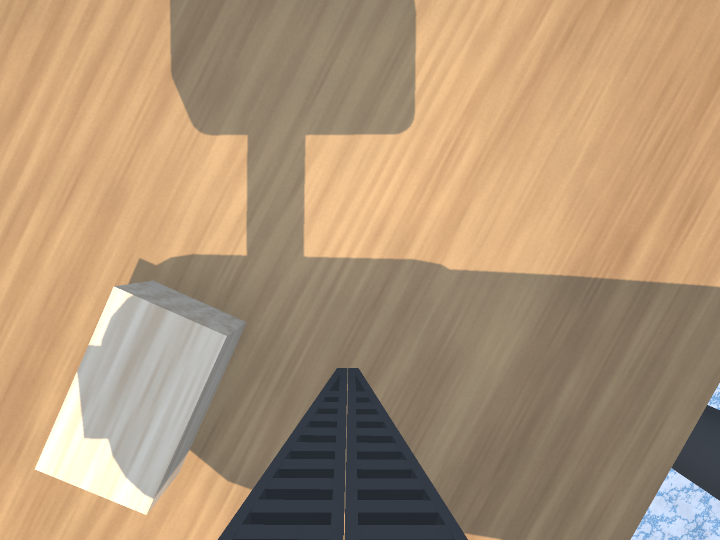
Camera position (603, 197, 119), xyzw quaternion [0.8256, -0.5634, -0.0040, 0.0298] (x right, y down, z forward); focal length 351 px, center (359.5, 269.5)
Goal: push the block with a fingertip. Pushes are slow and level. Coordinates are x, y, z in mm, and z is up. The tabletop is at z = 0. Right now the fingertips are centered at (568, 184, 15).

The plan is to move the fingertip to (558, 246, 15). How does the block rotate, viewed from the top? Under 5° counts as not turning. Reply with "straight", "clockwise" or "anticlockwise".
anticlockwise

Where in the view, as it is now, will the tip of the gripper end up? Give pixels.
(141, 334)

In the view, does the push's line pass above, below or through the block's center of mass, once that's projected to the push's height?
Above it
